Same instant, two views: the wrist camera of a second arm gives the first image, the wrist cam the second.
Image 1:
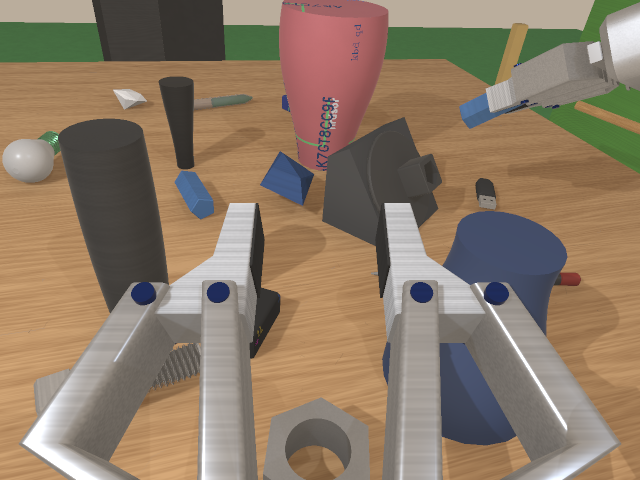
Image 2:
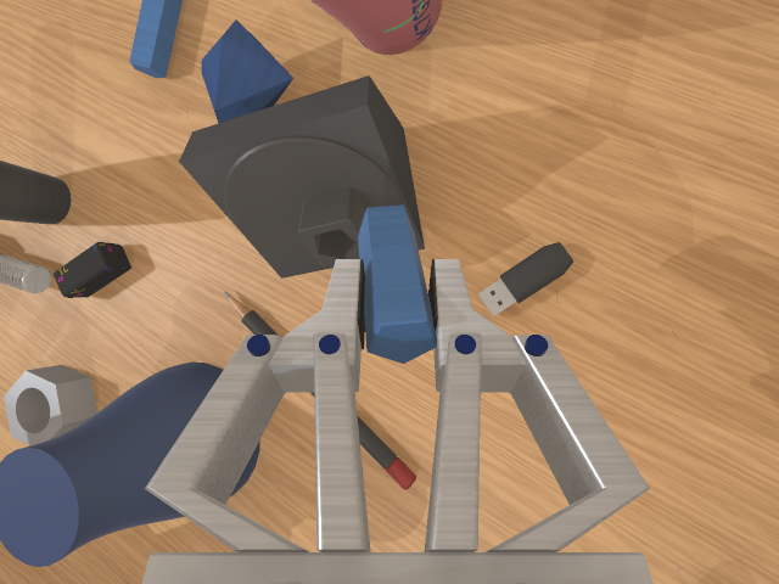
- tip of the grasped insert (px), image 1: (464, 117)
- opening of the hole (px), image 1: (431, 172)
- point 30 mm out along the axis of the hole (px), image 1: (472, 162)
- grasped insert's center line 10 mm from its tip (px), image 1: (478, 110)
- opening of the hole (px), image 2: (335, 244)
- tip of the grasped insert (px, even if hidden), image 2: (385, 225)
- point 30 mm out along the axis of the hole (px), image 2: (328, 309)
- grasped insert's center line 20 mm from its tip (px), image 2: (392, 271)
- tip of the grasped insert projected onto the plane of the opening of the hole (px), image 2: (386, 177)
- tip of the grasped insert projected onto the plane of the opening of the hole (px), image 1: (436, 126)

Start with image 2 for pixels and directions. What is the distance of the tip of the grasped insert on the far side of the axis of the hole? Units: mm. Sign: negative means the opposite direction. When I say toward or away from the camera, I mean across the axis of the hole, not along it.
-35.2

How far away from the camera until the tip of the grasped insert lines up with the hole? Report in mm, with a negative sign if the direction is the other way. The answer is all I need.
+35.2

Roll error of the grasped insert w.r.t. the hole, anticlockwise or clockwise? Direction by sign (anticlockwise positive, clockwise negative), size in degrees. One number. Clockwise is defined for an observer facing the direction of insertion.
-18

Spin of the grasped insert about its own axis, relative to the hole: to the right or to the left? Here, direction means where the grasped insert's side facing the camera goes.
right

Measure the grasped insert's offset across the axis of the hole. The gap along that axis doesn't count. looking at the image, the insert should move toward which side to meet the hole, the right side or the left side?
the left side

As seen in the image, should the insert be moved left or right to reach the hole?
Left

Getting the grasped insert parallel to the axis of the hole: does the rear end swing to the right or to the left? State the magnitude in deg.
5° left

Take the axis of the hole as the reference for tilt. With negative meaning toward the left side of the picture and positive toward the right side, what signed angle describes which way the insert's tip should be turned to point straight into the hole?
+5°

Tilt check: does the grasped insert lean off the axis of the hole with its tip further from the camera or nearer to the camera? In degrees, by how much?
9° further

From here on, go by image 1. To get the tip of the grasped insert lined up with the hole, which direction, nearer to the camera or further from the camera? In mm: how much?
24.8 mm nearer

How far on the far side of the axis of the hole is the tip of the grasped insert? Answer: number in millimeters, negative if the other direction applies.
+24.8
